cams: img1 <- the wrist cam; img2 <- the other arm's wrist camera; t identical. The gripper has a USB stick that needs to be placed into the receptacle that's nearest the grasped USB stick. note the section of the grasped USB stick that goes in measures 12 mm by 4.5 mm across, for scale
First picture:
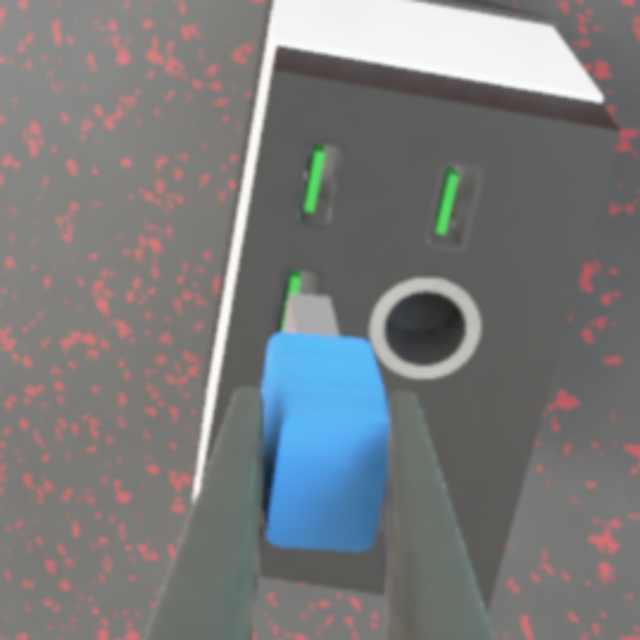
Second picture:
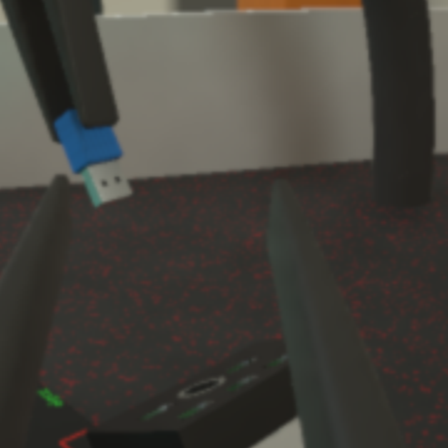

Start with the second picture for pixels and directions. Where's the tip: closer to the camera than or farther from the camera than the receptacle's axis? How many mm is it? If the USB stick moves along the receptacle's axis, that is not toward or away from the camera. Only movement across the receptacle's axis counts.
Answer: closer, 5.2 mm
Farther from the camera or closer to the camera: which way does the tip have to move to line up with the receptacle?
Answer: farther
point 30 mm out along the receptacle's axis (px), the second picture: (162, 320)
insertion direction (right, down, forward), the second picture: [0.34, 0.93, -0.12]
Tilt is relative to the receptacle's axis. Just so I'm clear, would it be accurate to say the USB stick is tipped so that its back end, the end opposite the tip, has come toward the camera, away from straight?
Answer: No
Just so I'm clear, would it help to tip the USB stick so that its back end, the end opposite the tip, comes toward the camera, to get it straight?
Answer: Yes
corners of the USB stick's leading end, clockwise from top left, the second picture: (95, 208), (103, 203), (133, 194), (125, 199)
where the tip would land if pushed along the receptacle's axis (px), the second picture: (193, 414)
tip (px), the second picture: (114, 201)
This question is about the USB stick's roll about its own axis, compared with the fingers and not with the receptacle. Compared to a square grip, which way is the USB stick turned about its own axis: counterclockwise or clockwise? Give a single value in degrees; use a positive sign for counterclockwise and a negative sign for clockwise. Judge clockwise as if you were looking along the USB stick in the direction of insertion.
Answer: -7
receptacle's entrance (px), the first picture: (320, 184)
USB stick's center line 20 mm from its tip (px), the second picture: (89, 141)
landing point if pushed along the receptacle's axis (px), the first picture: (303, 155)
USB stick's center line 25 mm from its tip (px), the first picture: (324, 461)
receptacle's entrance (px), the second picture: (196, 409)
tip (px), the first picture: (302, 344)
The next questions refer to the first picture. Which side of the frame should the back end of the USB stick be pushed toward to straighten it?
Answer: Left
